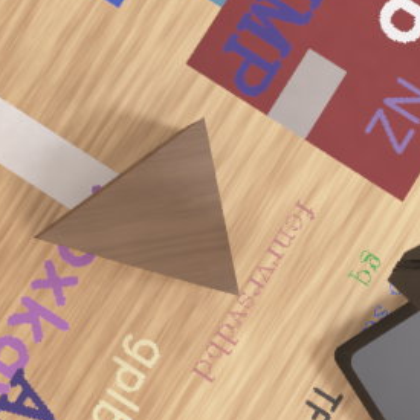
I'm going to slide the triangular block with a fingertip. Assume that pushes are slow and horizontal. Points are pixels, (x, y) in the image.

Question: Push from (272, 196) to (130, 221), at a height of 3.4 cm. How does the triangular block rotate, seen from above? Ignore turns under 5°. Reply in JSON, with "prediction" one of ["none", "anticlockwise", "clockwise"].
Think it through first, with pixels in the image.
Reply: In the image, it goes mostly left.
The center of mass is at (150, 217). Projected to the push's height, it's at (157, 217).
The push's line passes through the center of mass.
Pushing left, through the center of mass, slides it with almost no turn.
Answer: {"prediction": "none"}
